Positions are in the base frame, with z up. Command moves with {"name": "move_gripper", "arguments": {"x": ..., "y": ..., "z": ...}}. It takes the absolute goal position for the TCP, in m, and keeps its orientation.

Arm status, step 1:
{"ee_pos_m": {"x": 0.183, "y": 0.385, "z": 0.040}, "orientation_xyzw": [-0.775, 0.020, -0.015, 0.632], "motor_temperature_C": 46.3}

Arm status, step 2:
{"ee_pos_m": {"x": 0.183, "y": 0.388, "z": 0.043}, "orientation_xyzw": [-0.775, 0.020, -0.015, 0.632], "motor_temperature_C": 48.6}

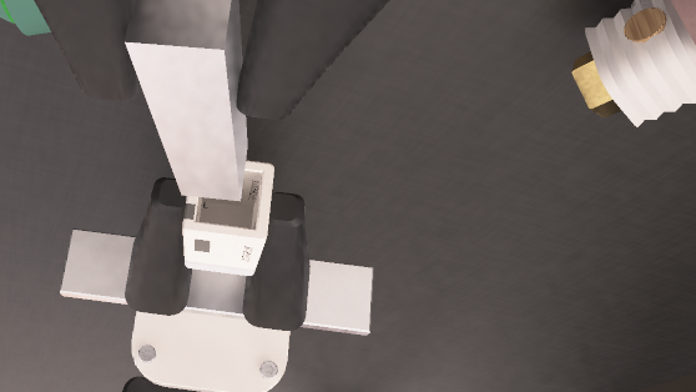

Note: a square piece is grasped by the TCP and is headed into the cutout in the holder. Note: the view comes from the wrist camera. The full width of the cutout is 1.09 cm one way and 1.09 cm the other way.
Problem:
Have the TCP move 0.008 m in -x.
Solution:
{"name": "move_gripper", "arguments": {"x": 0.175, "y": 0.388, "z": 0.043}}
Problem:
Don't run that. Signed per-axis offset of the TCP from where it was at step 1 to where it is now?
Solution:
{"x": 0.000, "y": 0.003, "z": 0.003}
